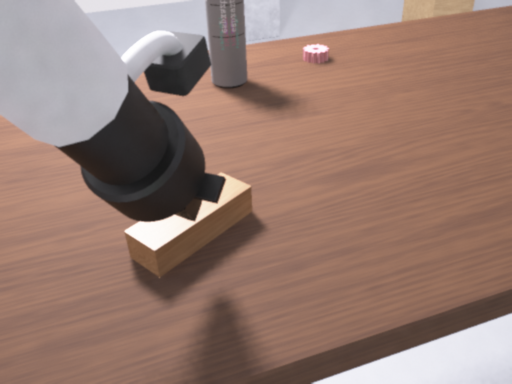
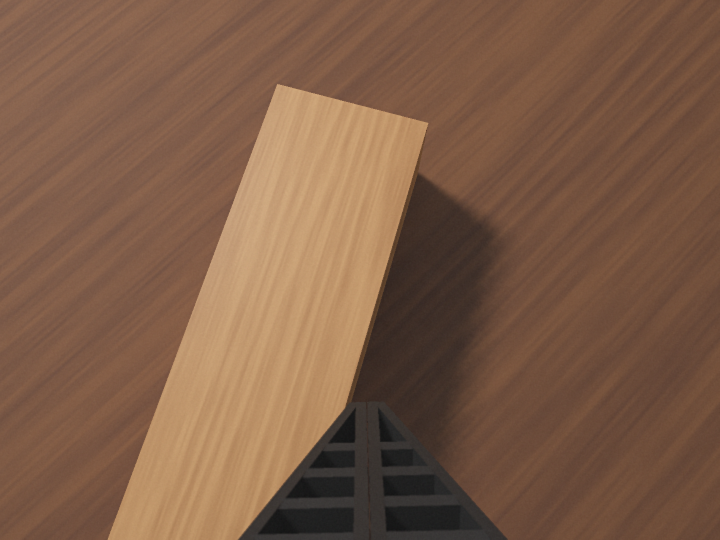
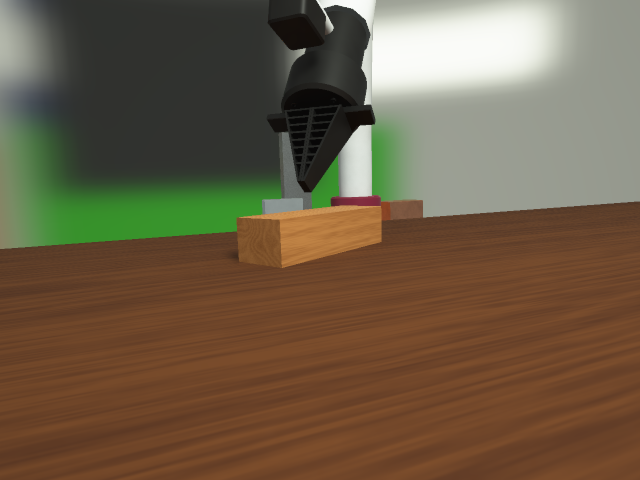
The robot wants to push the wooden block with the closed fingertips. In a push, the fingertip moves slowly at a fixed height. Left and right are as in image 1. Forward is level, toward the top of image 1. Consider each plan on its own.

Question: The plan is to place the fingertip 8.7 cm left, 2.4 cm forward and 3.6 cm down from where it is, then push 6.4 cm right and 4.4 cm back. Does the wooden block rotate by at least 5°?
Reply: Yes

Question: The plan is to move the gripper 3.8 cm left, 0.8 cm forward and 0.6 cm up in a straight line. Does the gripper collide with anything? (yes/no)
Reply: no

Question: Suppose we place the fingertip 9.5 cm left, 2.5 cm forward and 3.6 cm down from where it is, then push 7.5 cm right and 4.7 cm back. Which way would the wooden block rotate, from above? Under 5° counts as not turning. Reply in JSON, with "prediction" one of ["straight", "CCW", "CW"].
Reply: {"prediction": "CCW"}

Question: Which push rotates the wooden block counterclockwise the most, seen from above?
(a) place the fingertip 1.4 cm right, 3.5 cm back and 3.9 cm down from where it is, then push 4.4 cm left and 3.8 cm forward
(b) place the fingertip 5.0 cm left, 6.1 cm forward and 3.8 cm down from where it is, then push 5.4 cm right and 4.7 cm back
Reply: (b)

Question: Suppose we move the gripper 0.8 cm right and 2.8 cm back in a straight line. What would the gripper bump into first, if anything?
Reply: Nothing
